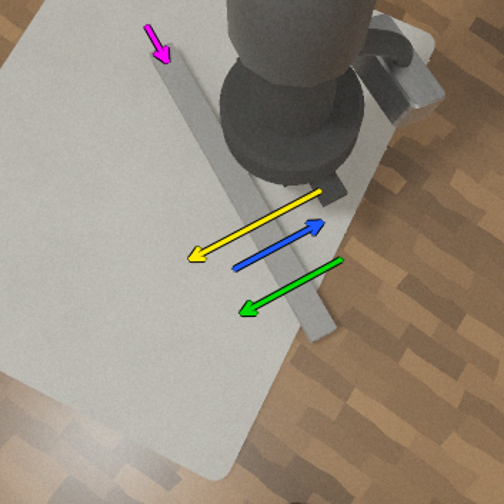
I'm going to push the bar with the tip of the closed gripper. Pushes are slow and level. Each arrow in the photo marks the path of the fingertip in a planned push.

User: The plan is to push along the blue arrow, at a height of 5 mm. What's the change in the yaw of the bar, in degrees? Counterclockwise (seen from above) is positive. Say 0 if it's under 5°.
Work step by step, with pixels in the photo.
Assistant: The push goes from (235, 268) to (320, 222).
In the photo, it goes mostly right.
The center of mass is at (238, 186).
The push's line passes below the center of mass.
Pushing right, below the center of mass, turns it counterclockwise.
Answer: 23
